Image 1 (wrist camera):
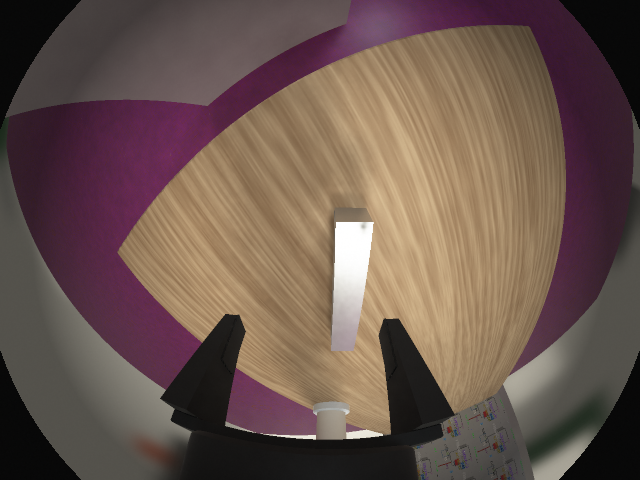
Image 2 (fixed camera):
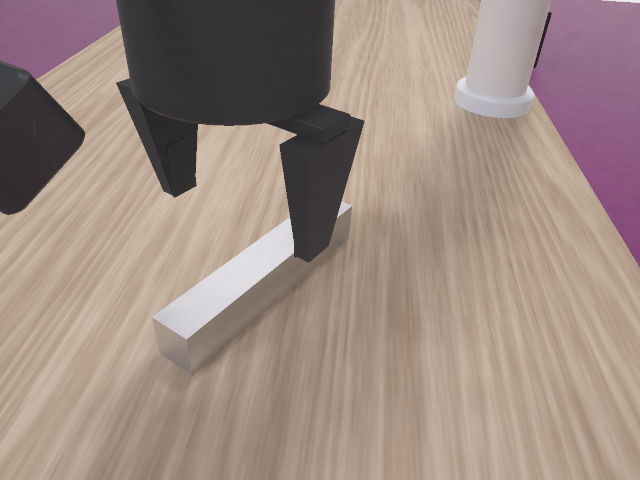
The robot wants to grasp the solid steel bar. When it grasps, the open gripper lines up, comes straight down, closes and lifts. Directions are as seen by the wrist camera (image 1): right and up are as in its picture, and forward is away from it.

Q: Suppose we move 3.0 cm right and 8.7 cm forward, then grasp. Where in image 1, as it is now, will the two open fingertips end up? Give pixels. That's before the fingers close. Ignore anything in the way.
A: (307, 288) and (385, 288)

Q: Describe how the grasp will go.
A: It's held firmly, and lifts cleanly.
